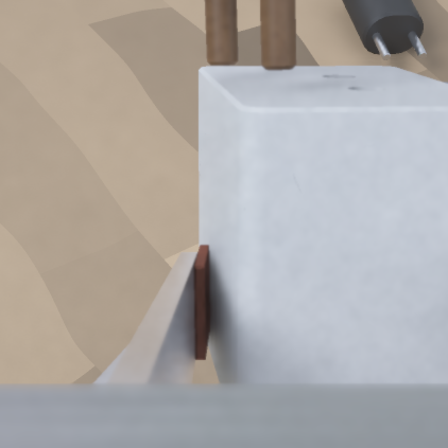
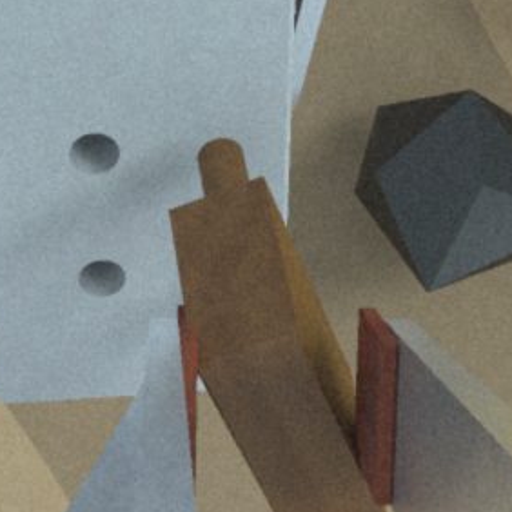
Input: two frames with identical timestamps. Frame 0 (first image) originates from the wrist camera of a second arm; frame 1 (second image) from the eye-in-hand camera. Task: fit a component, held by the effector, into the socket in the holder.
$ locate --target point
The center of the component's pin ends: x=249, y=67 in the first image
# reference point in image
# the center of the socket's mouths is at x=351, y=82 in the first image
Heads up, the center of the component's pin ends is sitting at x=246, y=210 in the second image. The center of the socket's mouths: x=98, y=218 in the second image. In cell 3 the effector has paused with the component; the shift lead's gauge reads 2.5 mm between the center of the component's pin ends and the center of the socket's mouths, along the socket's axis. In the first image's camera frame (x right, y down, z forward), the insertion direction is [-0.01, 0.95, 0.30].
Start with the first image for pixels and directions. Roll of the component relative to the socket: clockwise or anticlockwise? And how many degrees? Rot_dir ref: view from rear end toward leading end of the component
20° anticlockwise

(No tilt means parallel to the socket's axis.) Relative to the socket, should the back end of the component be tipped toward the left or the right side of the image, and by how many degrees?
Toward the right side, 2 degrees

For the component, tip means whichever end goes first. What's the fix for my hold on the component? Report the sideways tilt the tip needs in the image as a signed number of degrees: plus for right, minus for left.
-2°

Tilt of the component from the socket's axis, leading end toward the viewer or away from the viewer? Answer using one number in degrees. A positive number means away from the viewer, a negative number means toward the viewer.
-2

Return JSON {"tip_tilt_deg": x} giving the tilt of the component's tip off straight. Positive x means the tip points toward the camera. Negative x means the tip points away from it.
{"tip_tilt_deg": 2}

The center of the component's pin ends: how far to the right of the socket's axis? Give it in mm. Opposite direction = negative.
-15.7

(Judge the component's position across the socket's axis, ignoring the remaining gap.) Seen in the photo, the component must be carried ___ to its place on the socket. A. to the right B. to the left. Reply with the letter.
A

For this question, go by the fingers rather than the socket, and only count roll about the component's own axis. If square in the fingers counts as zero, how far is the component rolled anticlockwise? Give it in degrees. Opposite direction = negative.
22

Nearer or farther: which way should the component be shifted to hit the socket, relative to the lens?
Farther

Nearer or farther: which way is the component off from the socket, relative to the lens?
Nearer

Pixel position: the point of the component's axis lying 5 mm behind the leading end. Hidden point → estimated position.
x=248, y=32

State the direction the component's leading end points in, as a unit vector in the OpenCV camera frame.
[0.03, 0.96, 0.27]

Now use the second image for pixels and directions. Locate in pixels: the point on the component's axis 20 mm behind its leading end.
x=273, y=335

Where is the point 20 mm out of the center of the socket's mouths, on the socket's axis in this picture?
x=106, y=337

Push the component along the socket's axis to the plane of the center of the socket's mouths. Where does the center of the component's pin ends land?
x=244, y=196

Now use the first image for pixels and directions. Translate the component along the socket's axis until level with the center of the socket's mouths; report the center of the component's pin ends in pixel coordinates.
x=249, y=84

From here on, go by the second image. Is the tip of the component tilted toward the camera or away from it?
toward

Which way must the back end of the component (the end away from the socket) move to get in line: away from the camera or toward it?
Toward it

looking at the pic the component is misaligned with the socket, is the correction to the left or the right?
to the left

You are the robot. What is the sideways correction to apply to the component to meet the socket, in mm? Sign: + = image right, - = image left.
-16.5 mm
